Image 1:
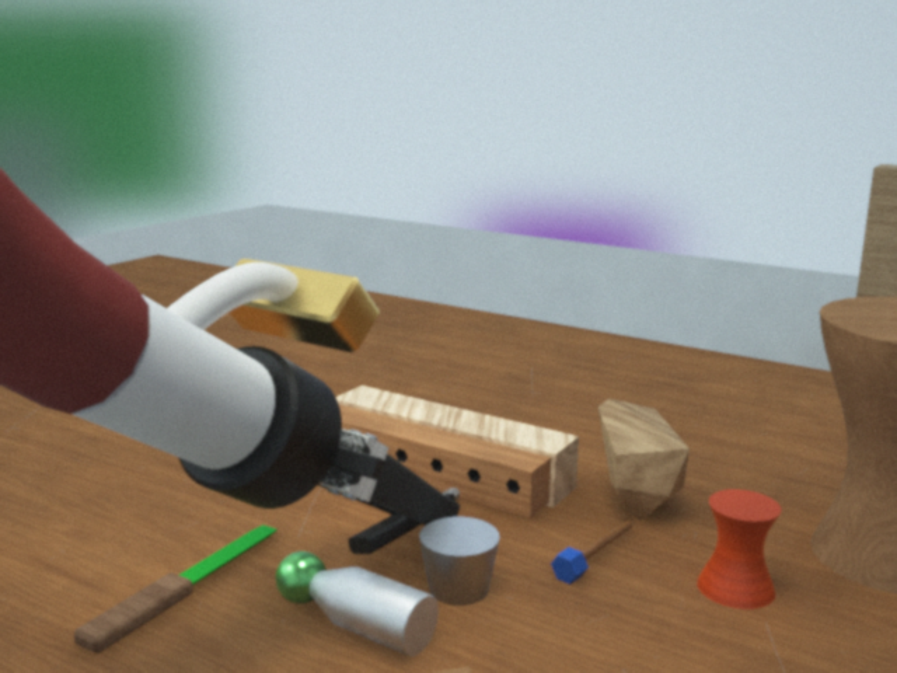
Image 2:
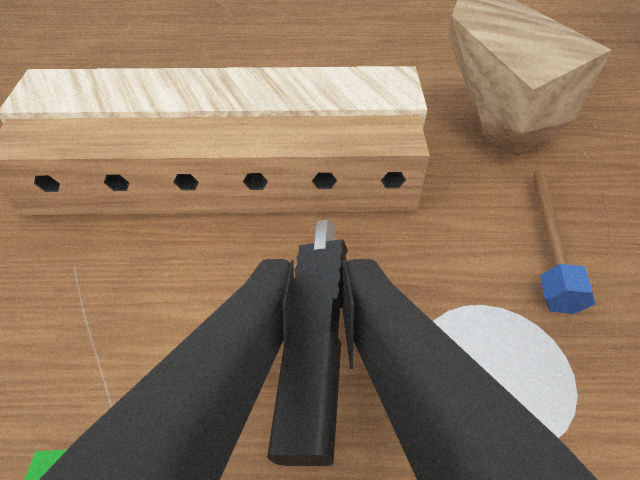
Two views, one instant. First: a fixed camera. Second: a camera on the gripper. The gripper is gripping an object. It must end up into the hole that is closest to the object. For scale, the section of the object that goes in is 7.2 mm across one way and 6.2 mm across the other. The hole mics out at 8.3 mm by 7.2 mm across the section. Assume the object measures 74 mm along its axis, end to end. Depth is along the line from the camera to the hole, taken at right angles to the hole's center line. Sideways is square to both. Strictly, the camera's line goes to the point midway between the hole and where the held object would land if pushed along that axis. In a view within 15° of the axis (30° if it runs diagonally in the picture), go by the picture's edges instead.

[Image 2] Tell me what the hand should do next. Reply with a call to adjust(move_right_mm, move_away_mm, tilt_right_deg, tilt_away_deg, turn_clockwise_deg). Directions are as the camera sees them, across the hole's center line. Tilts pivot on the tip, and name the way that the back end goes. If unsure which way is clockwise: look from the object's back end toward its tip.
adjust(0.2, -2.8, 6, 0, 18)
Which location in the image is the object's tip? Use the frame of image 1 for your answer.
x=455, y=492
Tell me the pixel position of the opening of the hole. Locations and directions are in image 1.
x=474, y=475
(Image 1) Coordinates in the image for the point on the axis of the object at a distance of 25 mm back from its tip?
x=425, y=509
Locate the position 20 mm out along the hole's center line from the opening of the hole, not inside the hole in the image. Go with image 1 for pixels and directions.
x=454, y=488
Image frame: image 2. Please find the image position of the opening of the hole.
x=324, y=180
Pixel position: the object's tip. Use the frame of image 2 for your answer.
x=325, y=226
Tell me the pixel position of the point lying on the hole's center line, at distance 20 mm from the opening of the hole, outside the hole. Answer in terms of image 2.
x=325, y=222
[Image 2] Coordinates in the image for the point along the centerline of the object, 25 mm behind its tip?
x=318, y=287
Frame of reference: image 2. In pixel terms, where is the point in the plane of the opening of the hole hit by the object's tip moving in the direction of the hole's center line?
x=324, y=186
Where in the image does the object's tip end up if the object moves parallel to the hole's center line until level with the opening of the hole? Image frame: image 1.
x=473, y=480
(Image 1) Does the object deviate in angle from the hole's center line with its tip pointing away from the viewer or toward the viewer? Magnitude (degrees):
4 degrees toward
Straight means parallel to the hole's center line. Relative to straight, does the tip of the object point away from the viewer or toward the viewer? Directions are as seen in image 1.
toward
